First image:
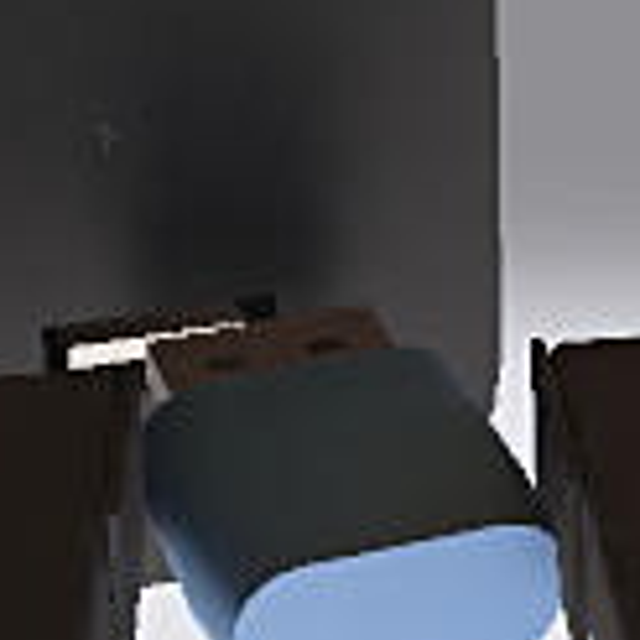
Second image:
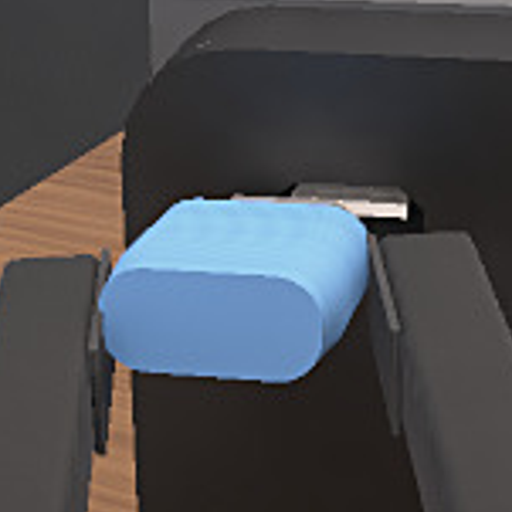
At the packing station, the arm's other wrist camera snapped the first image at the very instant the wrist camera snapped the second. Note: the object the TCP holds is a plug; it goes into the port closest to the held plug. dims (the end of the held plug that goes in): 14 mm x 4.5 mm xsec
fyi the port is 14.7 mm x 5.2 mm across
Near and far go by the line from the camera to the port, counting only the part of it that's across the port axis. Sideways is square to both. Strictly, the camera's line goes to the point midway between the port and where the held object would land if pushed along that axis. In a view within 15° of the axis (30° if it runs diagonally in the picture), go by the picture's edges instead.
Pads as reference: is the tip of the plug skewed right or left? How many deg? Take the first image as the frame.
16° left
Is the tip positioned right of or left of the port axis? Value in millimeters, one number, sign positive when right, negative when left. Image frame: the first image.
+5
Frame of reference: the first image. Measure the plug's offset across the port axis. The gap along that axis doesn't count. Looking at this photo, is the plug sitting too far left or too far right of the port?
It's sitting too far right.
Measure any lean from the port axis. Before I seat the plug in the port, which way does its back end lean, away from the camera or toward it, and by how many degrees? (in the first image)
Away from the camera, by 7 degrees.
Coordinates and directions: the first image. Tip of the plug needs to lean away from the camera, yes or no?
Yes
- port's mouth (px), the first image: x=162, y=350
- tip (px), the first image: x=256, y=352
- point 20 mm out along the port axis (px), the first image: x=243, y=493
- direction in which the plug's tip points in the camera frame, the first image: [-0.33, -0.31, 0.89]
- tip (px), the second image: x=286, y=220
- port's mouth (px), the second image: x=347, y=211
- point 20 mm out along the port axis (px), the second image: x=306, y=308
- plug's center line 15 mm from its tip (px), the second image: x=247, y=272
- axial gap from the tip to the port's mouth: 3 mm
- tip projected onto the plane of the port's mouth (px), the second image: x=292, y=209
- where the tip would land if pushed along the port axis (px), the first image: x=245, y=335
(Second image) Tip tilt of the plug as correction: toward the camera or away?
As correction, the tip should be tilted 6° toward the camera.
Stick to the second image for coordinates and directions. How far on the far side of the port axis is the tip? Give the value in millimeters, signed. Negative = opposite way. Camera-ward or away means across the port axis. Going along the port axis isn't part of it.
+2
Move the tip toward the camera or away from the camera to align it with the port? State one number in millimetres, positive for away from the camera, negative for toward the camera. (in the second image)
-2
